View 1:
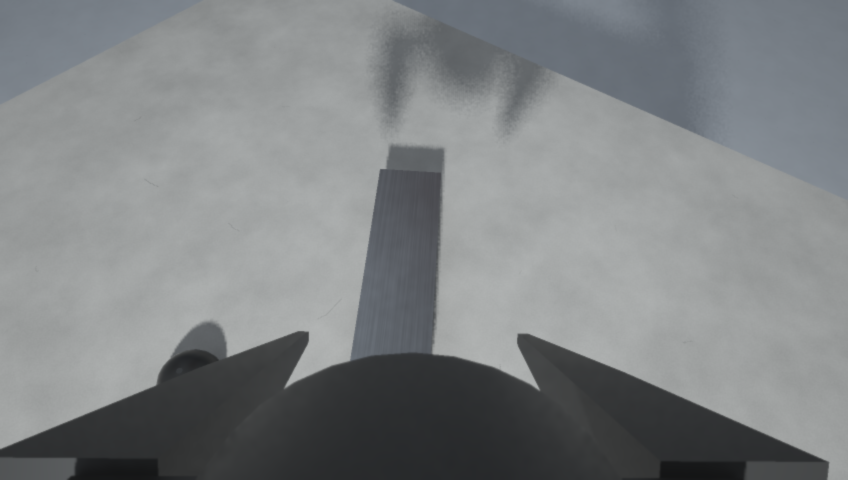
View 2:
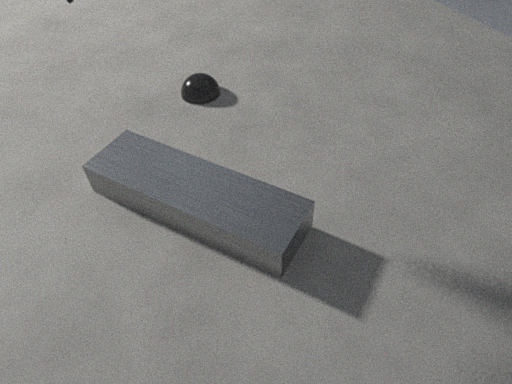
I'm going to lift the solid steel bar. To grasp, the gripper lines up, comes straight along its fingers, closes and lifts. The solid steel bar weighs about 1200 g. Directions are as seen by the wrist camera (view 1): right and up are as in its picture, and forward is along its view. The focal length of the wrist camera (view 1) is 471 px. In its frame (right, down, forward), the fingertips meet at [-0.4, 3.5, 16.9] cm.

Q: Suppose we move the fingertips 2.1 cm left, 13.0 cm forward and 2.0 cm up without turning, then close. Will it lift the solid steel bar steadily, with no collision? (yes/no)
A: yes

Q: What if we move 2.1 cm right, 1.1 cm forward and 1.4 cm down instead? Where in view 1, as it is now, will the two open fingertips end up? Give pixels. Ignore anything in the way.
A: [372, 367] and [567, 368]

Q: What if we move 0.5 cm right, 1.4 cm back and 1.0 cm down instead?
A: [314, 375] and [541, 377]

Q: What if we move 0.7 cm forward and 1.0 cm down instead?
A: [313, 359] and [513, 361]
